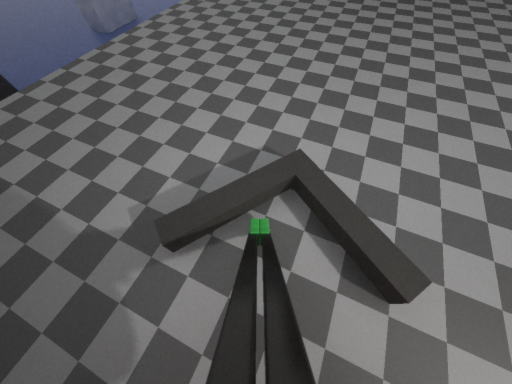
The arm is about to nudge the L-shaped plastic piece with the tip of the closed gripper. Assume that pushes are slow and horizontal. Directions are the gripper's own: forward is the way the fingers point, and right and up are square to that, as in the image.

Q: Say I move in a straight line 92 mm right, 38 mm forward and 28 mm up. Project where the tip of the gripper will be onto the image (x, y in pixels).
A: (361, 174)

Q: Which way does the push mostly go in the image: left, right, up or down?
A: right

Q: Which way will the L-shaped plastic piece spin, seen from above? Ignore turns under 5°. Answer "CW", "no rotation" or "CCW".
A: no rotation

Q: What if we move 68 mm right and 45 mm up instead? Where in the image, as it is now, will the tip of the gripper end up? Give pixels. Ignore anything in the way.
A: (358, 166)
